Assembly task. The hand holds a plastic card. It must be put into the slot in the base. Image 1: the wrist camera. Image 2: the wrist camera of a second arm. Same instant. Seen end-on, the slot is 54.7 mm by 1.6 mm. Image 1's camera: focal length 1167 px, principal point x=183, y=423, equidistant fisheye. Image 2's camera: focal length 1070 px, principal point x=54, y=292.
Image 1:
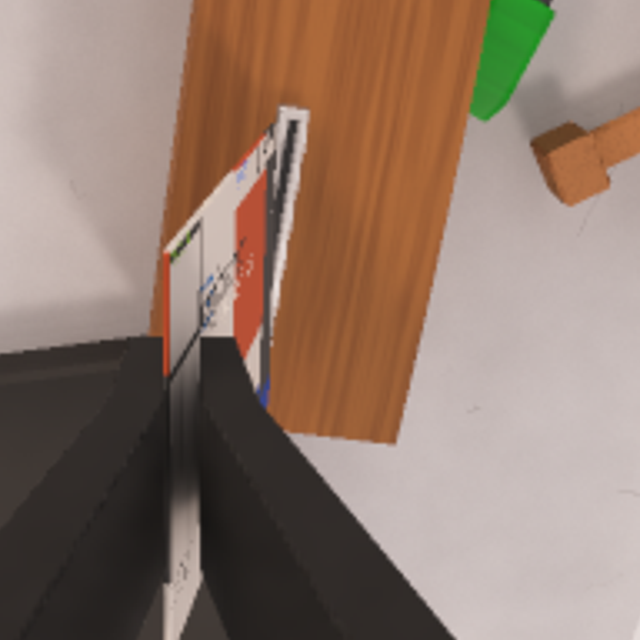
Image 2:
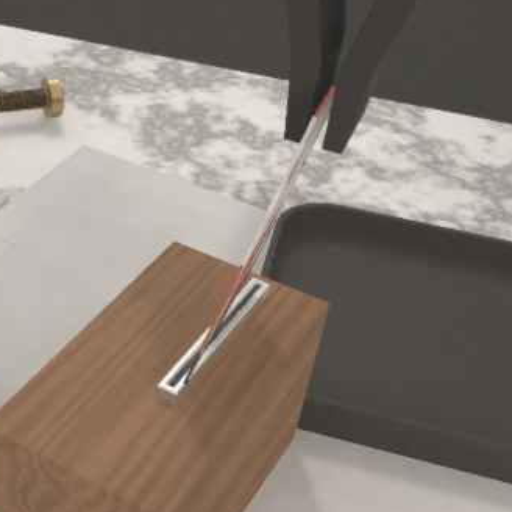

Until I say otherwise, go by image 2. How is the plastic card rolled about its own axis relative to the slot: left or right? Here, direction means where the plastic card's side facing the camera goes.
right
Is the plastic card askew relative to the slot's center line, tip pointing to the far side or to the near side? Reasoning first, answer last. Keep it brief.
If it were straight, the plastic card would be seen about 52° from end-on
It's seen about 49° from end-on
Its back end leans 52 - 49 = 3° to the near side, so its tip points to the far side
Final answer: far side
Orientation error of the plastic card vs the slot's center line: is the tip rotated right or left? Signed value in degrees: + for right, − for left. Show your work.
Tip at x=218, y=324
50 mm back along its center line: x=286, y=186
If it were straight, that would be at x=248, y=168
The difference has a component of 41.3 px right
At about 4.12 px/mm, that's 41.3 / 4.12 = 10.0 mm
Its back end leans asin(10.0 / 50) = 12° that way, so its tip points left
Final answer: -12
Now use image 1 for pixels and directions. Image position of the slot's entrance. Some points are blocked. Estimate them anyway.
x=270, y=262
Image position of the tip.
x=270, y=266
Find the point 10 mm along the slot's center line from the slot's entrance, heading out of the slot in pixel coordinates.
x=273, y=280
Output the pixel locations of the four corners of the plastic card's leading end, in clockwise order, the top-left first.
x=271, y=130, x=276, y=130, x=269, y=393, x=264, y=393
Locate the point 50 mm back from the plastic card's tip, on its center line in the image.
x=222, y=363
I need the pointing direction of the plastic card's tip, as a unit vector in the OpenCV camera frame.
[0.21, -0.41, 0.89]
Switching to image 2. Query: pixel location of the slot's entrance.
x=217, y=330
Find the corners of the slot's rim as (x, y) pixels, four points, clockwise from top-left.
x=255, y=283, x=260, y=285, x=174, y=384, x=168, y=382
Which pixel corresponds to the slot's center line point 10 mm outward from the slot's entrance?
x=222, y=302
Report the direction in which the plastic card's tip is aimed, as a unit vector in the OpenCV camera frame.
[-0.23, 0.69, 0.68]
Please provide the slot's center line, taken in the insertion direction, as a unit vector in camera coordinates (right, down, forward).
[-0.05, 0.79, 0.61]
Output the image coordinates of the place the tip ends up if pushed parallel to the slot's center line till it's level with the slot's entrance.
x=217, y=330
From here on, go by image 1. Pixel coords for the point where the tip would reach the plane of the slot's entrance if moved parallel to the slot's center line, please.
x=270, y=262
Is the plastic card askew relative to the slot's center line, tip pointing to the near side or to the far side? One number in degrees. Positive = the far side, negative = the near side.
4
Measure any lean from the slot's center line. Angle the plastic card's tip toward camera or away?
toward
